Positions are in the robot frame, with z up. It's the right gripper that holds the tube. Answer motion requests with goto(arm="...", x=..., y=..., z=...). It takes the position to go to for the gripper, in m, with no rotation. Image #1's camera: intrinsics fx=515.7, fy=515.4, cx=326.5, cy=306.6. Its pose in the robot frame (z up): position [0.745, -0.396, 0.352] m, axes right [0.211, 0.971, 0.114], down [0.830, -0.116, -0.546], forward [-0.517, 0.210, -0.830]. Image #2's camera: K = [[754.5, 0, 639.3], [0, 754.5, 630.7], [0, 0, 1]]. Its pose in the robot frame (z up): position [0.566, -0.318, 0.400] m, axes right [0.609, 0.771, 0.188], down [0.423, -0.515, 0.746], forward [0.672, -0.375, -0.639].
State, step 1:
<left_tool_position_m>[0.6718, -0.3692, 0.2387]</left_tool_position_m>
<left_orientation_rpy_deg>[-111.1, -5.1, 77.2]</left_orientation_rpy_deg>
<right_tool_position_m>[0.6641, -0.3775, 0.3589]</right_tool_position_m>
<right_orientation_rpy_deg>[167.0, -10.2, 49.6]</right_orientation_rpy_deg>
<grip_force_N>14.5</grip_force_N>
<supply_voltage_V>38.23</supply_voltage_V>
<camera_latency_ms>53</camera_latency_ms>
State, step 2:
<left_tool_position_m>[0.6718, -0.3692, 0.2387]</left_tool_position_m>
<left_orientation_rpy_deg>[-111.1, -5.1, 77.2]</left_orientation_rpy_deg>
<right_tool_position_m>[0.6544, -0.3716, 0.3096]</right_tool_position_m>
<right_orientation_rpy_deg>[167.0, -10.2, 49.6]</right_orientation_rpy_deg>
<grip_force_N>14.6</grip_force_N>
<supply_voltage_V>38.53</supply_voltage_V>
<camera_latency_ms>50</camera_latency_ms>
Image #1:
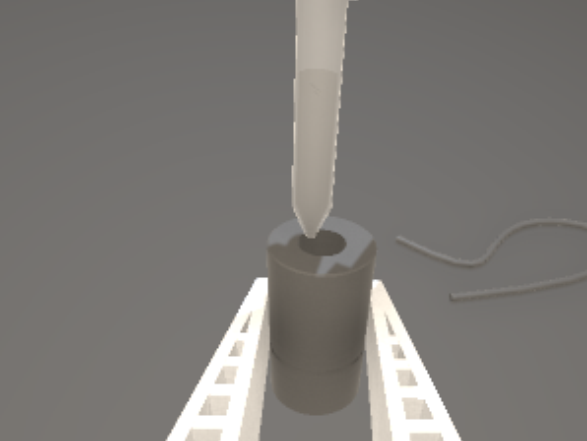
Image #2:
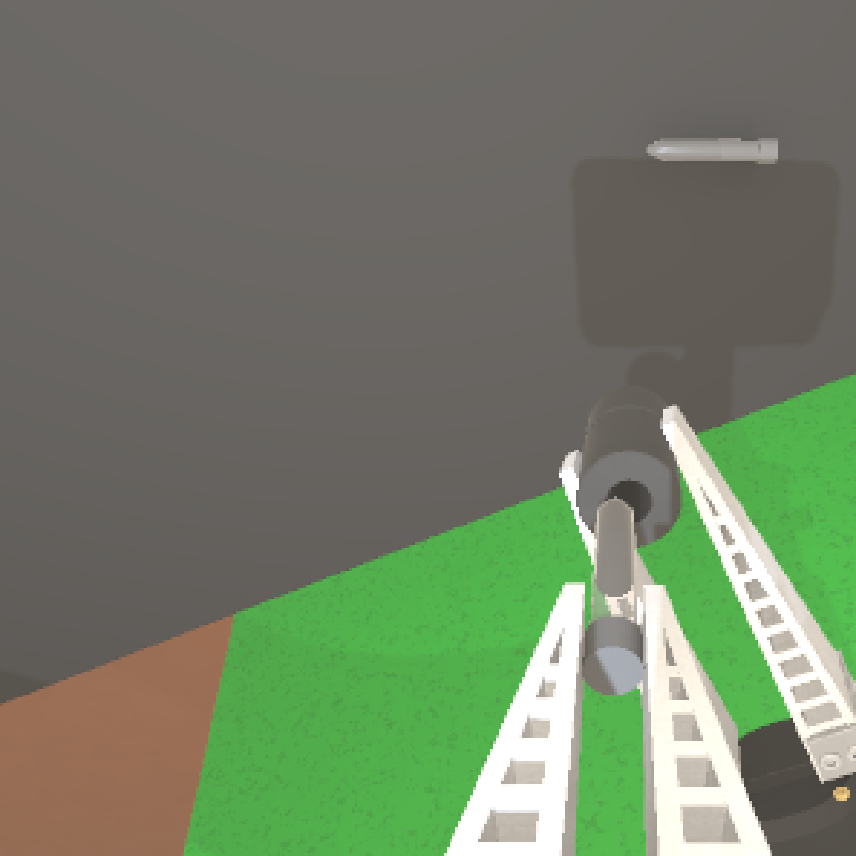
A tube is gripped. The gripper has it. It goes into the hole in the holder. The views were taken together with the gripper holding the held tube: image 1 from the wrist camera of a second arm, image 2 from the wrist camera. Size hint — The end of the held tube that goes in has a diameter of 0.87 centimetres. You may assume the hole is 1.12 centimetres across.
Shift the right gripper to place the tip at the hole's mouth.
goto(arm="right", x=0.6568, y=-0.3694, z=0.3097)
